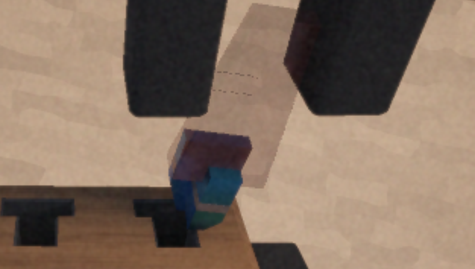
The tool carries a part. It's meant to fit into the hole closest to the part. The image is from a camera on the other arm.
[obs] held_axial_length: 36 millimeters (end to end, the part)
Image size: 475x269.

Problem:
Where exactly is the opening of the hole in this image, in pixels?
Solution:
x=173, y=222

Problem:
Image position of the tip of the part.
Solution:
x=193, y=217

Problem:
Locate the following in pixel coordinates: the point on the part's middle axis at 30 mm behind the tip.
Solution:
x=266, y=57

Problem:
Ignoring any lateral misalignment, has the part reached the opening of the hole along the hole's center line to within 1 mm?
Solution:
Yes

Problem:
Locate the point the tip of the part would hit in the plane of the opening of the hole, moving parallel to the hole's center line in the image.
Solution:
x=192, y=220

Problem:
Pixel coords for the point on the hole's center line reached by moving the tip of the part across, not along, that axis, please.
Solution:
x=174, y=219

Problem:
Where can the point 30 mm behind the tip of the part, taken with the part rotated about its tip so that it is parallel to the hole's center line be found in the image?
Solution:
x=230, y=38

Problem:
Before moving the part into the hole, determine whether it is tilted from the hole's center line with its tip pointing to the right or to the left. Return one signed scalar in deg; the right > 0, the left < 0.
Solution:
-9.3

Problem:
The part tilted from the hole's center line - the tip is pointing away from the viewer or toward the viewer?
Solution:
Away

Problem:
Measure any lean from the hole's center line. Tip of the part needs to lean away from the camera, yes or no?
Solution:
No

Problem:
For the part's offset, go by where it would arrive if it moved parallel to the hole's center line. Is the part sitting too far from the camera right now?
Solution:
Yes
